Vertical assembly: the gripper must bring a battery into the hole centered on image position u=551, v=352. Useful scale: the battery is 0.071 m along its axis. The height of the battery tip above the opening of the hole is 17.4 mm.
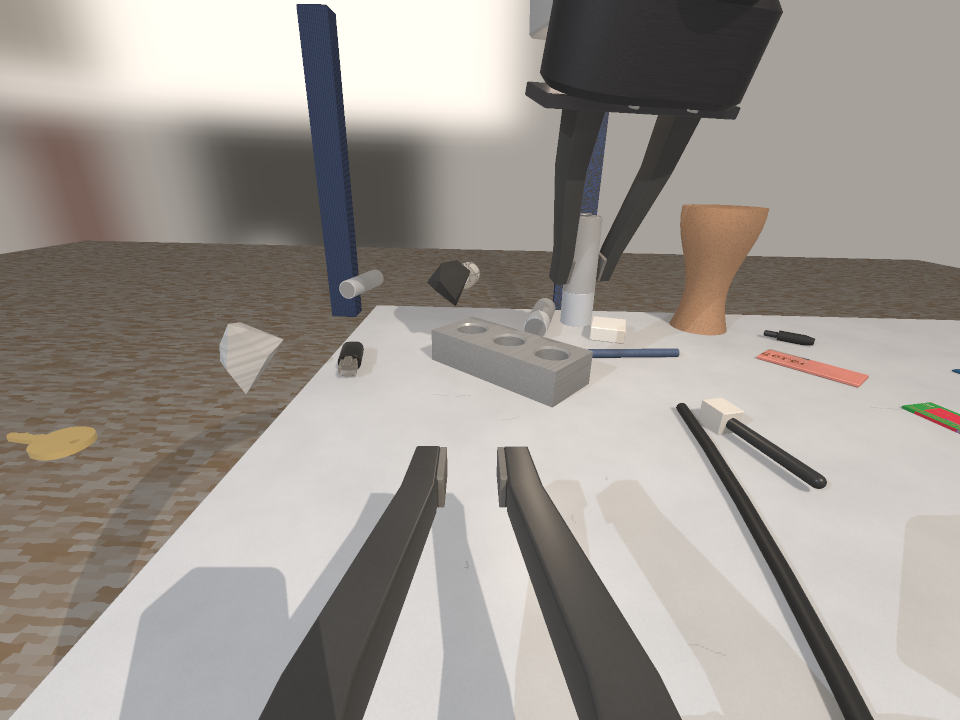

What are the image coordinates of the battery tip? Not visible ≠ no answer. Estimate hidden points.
(575, 322)
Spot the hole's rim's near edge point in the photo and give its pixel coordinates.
(550, 359)
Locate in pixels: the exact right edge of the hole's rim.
(569, 354)
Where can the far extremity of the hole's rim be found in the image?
(552, 347)
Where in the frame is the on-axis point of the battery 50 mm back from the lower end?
(582, 248)
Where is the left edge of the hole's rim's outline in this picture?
(535, 351)
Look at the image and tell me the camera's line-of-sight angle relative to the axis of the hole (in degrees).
68.4°
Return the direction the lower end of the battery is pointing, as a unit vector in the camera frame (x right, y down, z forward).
[0.00, 0.92, 0.38]
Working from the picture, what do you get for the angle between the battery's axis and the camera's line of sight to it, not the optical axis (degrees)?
72.6°
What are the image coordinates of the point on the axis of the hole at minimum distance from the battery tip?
(554, 328)
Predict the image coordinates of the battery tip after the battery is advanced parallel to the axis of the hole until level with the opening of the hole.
(572, 345)
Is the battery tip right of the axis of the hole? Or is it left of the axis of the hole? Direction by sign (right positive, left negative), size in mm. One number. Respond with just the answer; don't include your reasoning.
13.7
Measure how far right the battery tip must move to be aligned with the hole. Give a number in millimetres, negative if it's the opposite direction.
-13.7
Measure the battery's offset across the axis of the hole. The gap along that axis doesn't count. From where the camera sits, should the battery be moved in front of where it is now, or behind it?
in front
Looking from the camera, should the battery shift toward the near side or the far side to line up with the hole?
Near side
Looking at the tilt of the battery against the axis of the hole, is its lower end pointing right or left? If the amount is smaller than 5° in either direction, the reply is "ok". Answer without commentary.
ok
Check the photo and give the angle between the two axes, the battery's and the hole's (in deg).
0.8°
